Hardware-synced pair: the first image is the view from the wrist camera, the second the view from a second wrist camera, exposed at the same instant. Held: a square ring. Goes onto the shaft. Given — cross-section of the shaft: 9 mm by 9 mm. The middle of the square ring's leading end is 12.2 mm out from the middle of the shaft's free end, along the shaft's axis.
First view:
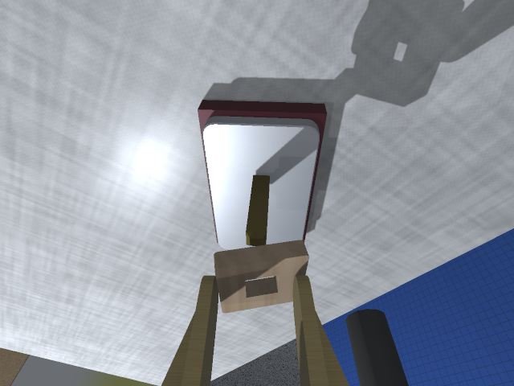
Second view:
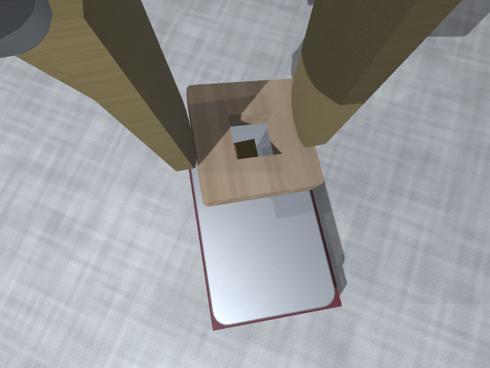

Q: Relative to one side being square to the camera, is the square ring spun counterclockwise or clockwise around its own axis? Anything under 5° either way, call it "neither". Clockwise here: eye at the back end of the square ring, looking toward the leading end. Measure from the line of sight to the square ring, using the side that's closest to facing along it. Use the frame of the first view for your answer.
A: clockwise
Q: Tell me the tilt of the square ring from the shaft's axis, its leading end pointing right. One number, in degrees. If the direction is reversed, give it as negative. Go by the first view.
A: -14
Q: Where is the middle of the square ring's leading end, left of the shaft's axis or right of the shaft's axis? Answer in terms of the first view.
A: right
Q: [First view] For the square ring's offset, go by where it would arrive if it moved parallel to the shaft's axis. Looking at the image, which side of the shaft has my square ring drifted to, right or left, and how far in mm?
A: Right, 2.4 mm
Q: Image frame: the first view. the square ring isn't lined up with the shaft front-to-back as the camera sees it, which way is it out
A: back, away from the camera
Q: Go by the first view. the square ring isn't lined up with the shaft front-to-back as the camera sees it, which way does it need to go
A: forward, toward the camera
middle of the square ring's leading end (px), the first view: [259, 270]
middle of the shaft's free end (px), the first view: [255, 242]
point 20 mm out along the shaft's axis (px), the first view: [252, 283]
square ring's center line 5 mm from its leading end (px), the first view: [261, 281]
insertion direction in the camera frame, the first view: [0.07, -0.66, 0.75]
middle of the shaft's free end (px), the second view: [244, 150]
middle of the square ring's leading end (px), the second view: [250, 144]
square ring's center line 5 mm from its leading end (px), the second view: [253, 138]
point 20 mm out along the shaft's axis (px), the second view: [238, 126]
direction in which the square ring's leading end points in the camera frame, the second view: [-0.17, 0.25, 0.95]
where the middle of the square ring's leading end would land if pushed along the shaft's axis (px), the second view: [252, 157]
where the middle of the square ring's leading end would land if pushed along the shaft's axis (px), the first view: [260, 246]
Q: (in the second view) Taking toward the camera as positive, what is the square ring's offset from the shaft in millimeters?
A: 2.9 mm
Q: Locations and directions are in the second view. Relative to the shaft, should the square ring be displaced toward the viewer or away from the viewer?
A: Away from the viewer
